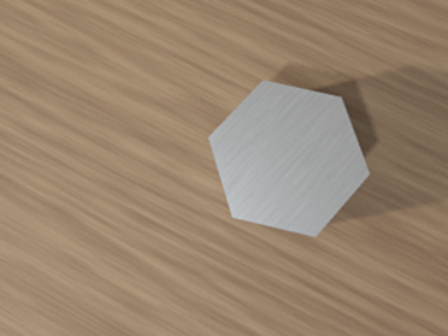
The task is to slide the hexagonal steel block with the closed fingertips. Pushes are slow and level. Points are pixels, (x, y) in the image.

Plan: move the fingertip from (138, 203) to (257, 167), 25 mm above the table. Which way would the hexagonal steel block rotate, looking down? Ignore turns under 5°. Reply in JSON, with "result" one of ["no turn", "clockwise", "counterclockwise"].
{"result": "no turn"}

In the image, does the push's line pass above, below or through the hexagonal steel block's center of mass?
Through it

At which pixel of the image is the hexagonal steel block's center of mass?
(282, 160)

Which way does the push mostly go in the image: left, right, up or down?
right
